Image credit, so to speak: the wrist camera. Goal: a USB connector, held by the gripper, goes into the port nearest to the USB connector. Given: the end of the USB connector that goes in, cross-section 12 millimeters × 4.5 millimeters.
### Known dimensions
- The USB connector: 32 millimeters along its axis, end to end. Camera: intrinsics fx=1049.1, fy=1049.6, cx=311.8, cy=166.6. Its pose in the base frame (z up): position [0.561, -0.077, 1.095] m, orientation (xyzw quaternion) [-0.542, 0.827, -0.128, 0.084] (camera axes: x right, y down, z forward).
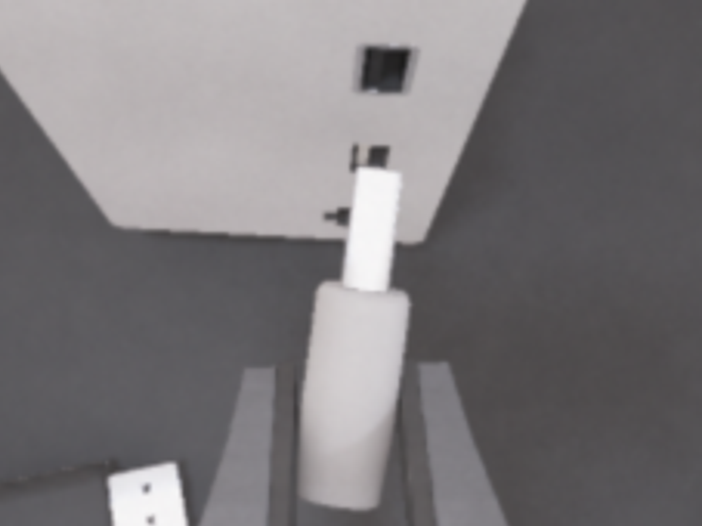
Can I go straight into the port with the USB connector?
Not yet. Swing the USB connector's back end 6 degrees right and 14 degrees to the near side, pivoting on its leading end. Turn it 2 degrees clockwise, as seen from its back end. Then slide it straight in.

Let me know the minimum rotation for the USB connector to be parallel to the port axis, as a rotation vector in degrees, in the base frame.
[6, 13, 5]

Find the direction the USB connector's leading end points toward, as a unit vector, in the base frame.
[0.83, -0.51, 0.25]

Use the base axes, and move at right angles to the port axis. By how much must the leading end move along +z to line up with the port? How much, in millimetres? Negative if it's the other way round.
0

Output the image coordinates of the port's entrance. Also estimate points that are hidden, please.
(384, 70)

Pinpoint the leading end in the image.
(380, 173)

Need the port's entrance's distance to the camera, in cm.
11.3 cm

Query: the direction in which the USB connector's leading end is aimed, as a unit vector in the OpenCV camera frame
[0.14, -0.99, 0.06]

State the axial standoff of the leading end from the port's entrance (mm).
11 mm

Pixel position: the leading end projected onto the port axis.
(380, 172)

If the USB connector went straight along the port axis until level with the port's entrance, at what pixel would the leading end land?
(384, 70)
